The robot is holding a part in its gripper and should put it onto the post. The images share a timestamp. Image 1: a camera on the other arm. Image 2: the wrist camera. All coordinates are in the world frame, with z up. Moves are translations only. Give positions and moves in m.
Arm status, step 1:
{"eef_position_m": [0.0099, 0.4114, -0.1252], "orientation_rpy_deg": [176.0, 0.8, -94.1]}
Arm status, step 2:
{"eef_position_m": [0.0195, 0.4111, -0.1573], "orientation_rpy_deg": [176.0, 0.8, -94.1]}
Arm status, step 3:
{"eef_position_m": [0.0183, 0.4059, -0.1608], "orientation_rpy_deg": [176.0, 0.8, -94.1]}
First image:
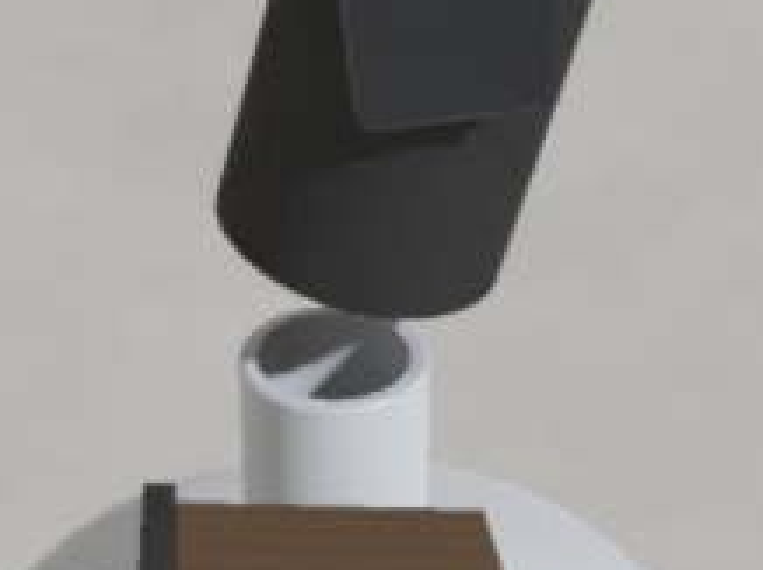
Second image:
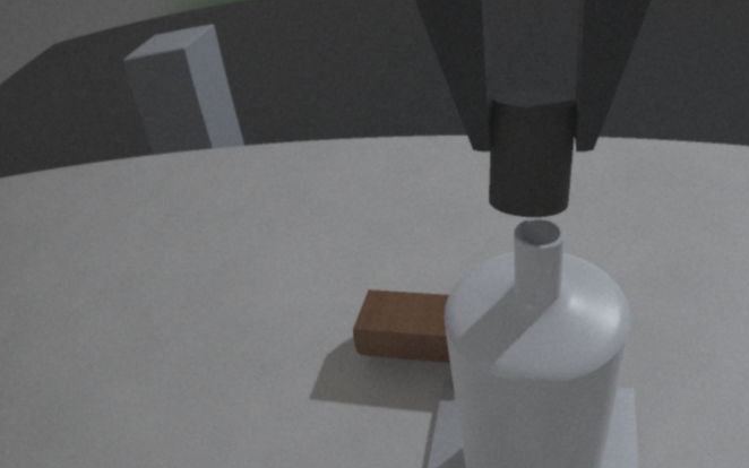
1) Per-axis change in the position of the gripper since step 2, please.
[-0.0012, -0.0052, -0.0035]
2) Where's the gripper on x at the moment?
0.0183
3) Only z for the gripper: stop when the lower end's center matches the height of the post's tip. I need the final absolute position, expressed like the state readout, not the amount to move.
[0.0183, 0.4059, -0.1680]
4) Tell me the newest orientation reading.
[176.0, 0.8, -94.1]
